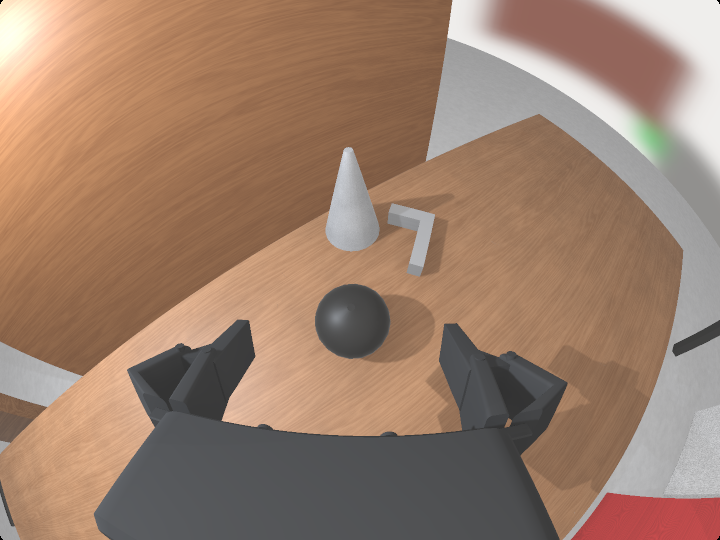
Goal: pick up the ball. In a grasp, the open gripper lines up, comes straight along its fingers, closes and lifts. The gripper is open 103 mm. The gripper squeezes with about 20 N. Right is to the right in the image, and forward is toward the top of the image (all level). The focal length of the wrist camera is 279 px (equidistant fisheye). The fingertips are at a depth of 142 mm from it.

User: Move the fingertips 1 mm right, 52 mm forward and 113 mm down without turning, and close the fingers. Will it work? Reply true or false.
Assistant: true
